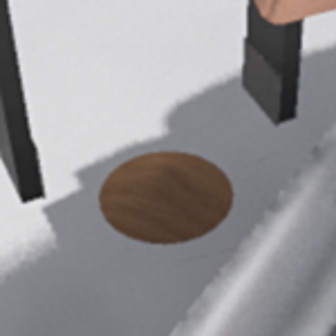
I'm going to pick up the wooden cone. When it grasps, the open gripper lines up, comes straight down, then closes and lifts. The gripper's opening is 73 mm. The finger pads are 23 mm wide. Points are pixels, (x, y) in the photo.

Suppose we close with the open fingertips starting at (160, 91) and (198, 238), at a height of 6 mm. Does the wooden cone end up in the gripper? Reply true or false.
false
